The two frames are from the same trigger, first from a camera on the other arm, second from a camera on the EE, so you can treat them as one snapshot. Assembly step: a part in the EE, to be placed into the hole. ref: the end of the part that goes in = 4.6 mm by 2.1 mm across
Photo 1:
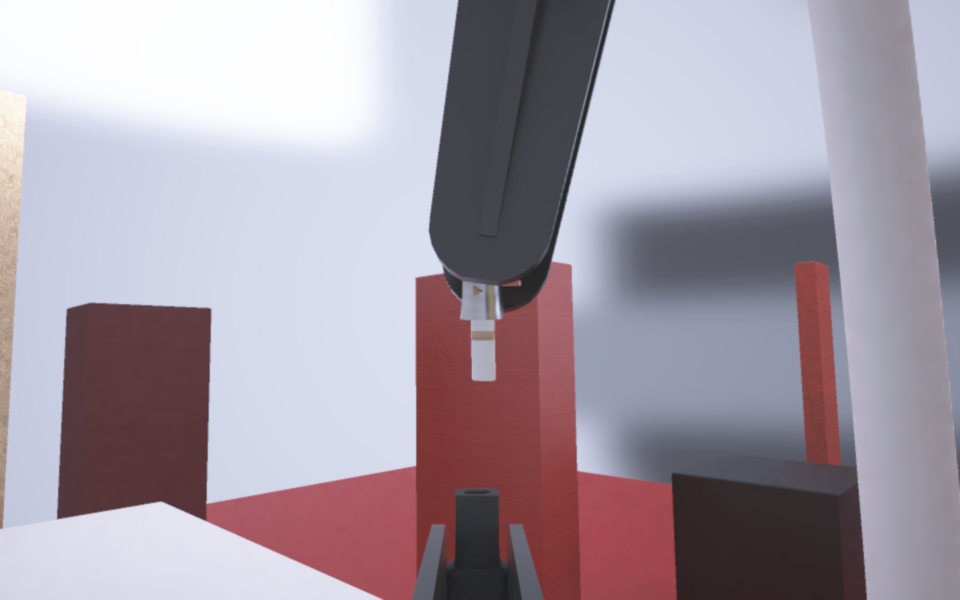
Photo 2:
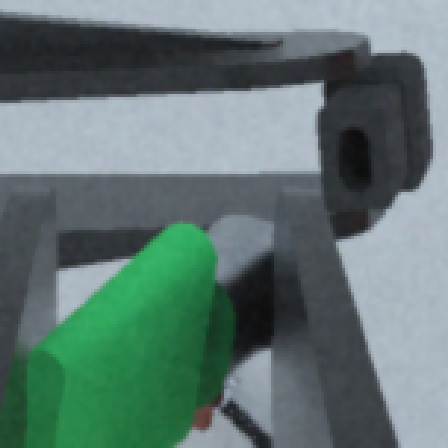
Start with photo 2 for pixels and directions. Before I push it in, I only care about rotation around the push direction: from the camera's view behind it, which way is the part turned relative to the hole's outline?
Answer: Clockwise
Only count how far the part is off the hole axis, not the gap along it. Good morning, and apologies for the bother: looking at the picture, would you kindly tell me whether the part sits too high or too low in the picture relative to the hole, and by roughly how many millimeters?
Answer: Too low, by 1.5 mm
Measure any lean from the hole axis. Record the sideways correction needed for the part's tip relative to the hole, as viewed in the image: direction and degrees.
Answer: Left, 10°
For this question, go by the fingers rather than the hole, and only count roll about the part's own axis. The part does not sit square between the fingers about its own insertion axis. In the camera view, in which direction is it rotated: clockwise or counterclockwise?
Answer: Clockwise
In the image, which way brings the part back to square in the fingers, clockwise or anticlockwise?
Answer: anticlockwise
